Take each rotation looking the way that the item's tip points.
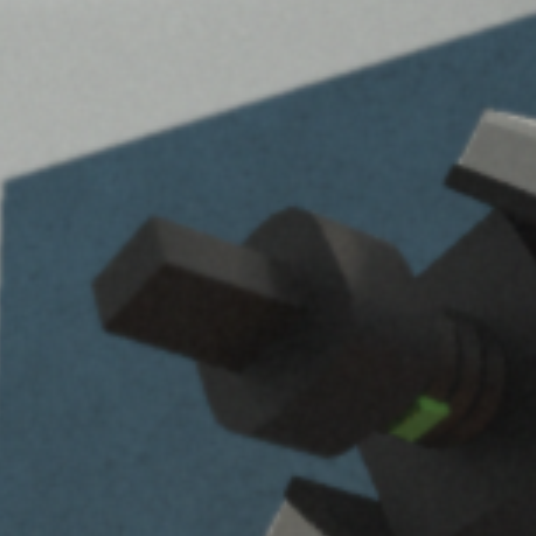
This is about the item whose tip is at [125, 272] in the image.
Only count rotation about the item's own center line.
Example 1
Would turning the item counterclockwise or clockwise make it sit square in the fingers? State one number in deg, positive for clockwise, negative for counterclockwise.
27
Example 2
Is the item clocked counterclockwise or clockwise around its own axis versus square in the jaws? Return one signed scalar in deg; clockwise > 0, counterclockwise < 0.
-27
